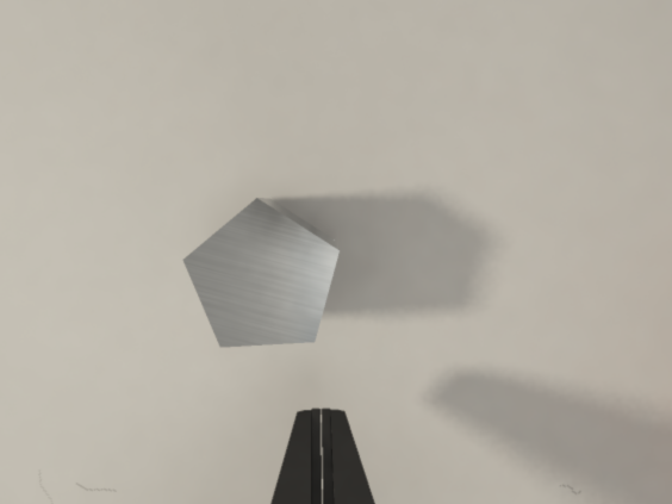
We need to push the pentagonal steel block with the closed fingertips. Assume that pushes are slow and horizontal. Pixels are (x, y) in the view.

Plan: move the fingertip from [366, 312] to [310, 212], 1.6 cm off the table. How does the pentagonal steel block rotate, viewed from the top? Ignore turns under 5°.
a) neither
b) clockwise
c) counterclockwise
c
